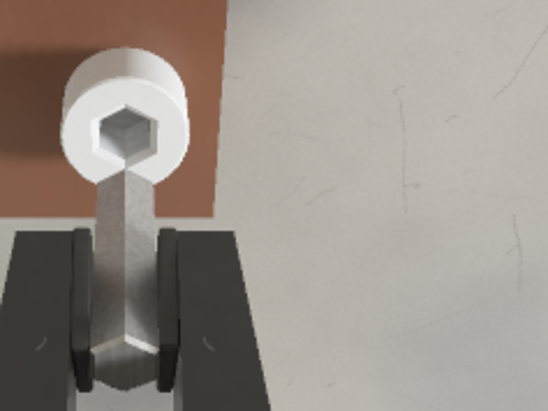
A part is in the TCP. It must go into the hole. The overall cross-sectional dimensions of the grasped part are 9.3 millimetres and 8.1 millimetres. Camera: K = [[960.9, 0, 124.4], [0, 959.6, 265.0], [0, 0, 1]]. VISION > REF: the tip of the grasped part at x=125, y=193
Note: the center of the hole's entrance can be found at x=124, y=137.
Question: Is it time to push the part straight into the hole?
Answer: Yes. It's lined up and straight, so slide it straight in.
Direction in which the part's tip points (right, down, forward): [0.00, -0.60, 0.80]
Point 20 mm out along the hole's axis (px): x=124, y=206
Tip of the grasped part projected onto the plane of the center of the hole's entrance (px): x=125, y=137
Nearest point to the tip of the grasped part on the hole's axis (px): x=124, y=193
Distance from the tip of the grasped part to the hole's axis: 0 mm
